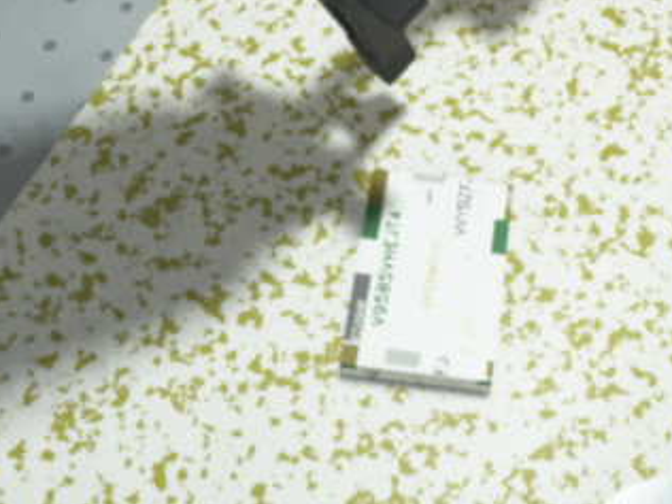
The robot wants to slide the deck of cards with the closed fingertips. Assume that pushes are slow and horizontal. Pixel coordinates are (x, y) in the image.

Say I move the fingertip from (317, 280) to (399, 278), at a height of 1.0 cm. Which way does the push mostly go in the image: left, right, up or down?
right

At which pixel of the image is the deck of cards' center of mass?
(430, 277)

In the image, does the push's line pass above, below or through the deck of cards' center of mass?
Through it

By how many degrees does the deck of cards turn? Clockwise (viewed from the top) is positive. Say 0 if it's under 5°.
0
